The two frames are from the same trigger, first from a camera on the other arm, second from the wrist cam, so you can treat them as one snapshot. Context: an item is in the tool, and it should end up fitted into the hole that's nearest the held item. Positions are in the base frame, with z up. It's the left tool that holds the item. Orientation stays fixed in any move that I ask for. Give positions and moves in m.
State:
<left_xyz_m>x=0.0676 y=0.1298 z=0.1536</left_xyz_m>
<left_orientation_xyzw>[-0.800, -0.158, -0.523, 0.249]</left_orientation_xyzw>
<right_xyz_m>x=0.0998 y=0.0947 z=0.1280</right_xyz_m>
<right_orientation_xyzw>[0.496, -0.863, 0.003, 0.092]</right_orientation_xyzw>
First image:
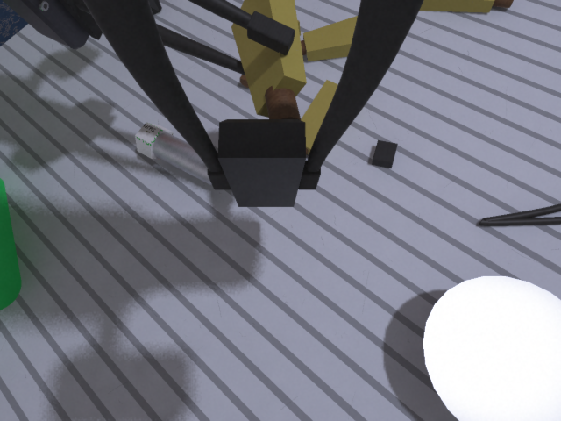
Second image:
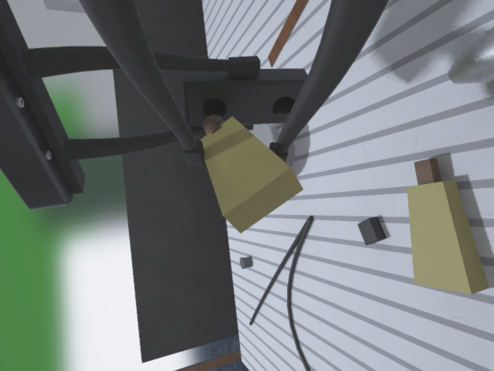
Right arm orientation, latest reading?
[0.496, -0.863, 0.003, 0.092]
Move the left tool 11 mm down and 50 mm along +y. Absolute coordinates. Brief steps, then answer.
Now at x=0.0676 y=0.1298 z=0.1536
Move by x=0.0000 y=0.0500 z=-0.0110
x: 0.0676 + 0.0000 = 0.0676
y: 0.1298 + 0.0500 = 0.1798
z: 0.1536 - 0.0110 = 0.1426
Final answer: x=0.0676 y=0.1798 z=0.1426
